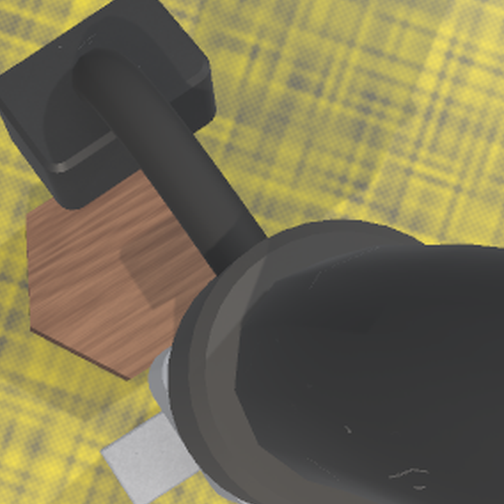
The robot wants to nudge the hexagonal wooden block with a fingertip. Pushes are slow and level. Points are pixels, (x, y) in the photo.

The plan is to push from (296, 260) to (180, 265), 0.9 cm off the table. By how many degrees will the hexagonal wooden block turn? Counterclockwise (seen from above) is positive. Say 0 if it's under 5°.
0
